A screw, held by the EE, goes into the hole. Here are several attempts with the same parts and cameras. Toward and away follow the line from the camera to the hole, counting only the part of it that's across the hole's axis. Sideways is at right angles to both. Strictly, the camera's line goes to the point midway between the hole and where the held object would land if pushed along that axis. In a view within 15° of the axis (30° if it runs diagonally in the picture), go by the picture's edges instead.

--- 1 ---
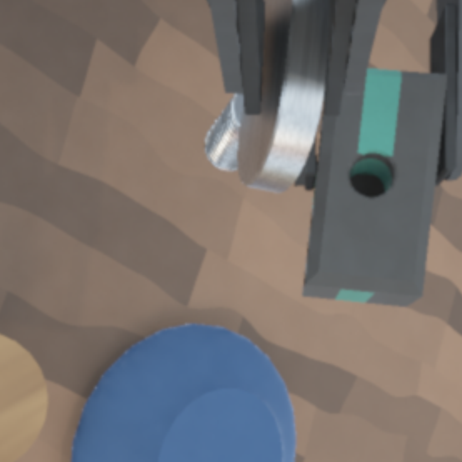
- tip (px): [226, 148]
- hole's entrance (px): [372, 174]
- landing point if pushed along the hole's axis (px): [233, 176]

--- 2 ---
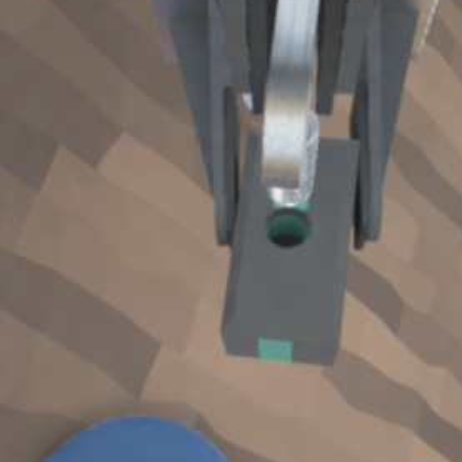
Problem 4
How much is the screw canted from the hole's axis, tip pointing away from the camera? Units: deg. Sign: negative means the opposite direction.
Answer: 0
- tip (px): [288, 185]
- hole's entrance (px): [287, 226]
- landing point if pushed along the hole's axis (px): [287, 226]

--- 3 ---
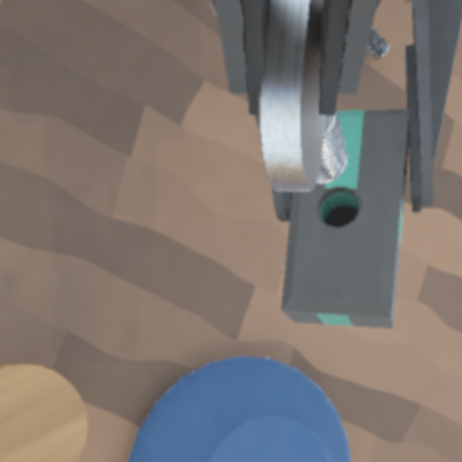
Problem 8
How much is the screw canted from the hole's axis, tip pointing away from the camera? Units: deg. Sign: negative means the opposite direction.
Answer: 0
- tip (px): [323, 161]
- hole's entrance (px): [338, 206]
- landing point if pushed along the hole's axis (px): [338, 206]

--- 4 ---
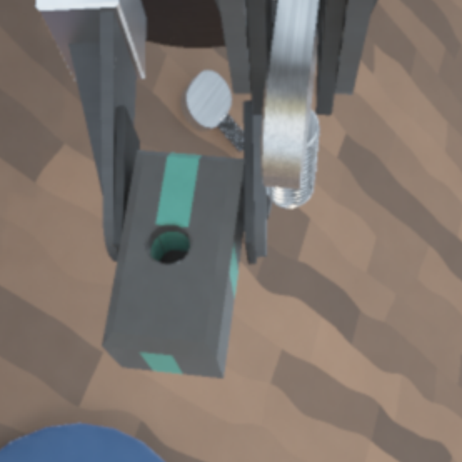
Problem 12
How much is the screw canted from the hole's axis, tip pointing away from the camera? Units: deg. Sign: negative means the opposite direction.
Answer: -1
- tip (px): [289, 187]
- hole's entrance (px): [168, 242]
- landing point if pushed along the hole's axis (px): [288, 234]

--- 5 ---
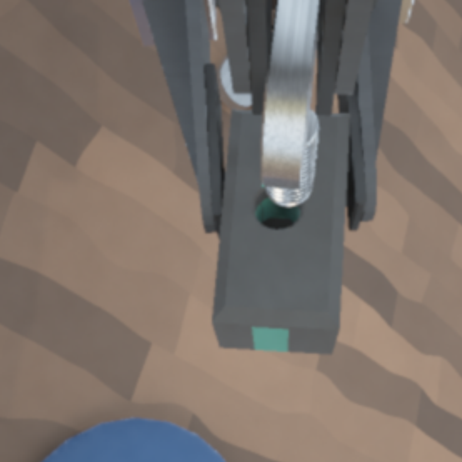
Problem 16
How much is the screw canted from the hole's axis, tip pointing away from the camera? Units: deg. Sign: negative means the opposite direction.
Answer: 0
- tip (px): [288, 185]
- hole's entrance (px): [277, 206]
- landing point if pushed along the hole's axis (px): [287, 206]

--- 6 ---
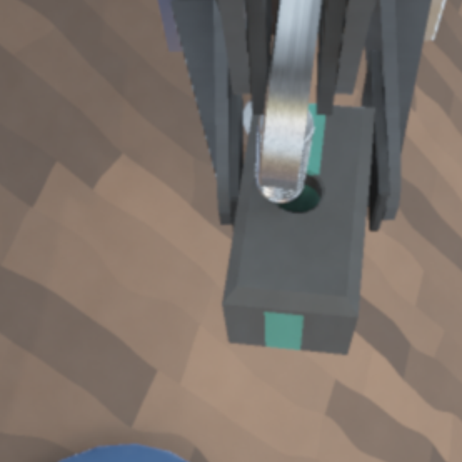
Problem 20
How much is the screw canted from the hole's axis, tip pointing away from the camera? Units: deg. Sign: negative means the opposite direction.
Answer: 8
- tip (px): [279, 181]
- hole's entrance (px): [297, 190]
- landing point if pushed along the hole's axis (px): [279, 190]

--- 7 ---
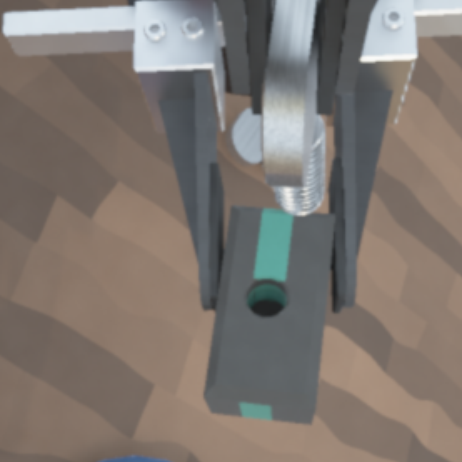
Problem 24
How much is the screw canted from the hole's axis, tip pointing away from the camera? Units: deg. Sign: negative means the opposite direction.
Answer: -3
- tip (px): [299, 195]
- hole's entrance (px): [266, 296]
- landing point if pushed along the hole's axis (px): [295, 261]

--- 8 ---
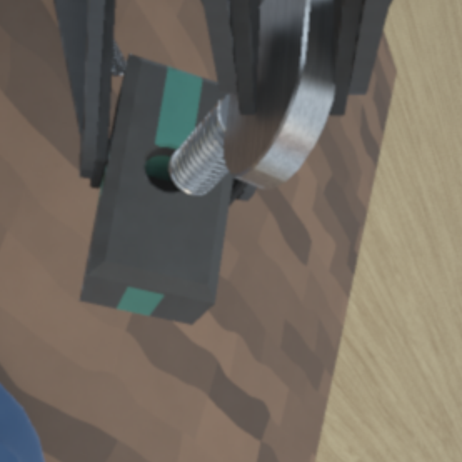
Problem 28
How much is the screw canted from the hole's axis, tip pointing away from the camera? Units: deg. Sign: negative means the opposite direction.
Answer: -7
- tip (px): [190, 173]
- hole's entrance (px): [169, 168]
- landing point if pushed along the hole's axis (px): [179, 194]
